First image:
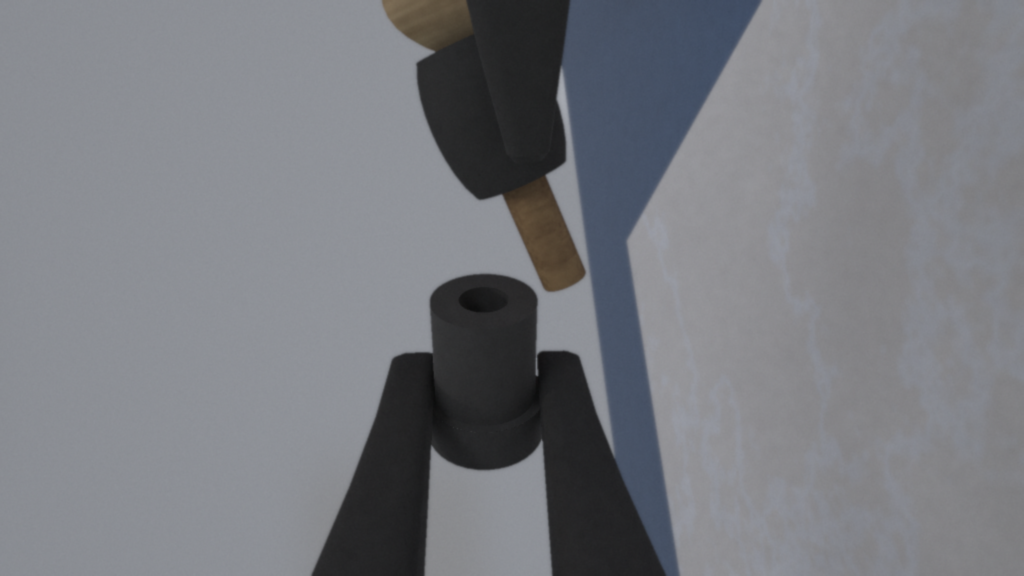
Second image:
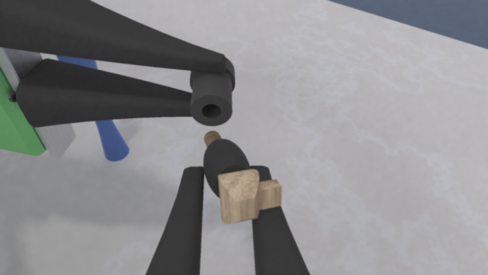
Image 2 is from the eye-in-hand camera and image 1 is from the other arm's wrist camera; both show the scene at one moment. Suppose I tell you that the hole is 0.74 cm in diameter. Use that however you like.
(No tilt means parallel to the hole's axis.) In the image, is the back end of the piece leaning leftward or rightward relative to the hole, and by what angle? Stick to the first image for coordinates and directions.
Leftward, 24°

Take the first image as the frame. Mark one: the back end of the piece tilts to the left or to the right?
left

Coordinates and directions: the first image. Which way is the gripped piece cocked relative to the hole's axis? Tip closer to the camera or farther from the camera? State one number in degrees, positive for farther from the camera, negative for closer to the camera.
-11

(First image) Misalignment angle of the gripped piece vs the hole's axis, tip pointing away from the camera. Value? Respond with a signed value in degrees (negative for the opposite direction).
-11

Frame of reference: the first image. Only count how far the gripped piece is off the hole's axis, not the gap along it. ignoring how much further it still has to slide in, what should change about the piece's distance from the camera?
make it closer

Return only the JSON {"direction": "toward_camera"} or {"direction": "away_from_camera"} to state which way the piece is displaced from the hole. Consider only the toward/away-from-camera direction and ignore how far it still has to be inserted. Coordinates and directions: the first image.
{"direction": "away_from_camera"}

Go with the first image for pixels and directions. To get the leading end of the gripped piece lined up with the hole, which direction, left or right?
Left

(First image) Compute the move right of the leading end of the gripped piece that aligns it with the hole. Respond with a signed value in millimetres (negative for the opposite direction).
-11.9

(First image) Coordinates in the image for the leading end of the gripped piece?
[565, 281]

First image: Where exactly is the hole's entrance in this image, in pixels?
[483, 299]

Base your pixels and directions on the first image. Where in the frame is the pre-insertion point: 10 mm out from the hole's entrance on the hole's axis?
[482, 237]

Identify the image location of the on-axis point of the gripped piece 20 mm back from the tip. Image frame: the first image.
[510, 154]

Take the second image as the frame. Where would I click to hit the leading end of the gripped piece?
[212, 138]

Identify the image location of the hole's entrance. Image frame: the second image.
[211, 111]

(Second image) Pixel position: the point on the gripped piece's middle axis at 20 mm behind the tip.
[222, 160]

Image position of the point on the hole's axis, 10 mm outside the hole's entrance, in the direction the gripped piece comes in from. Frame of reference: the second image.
[210, 130]

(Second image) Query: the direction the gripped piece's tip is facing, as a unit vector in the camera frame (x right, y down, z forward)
[-0.27, -0.39, 0.88]

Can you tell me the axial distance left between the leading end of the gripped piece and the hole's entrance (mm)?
2.6

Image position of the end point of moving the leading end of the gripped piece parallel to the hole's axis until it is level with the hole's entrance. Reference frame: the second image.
[212, 133]

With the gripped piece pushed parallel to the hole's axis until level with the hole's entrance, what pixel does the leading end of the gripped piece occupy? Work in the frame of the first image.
[564, 296]

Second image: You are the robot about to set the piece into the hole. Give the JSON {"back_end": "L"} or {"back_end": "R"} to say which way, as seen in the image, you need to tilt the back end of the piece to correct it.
{"back_end": "L"}
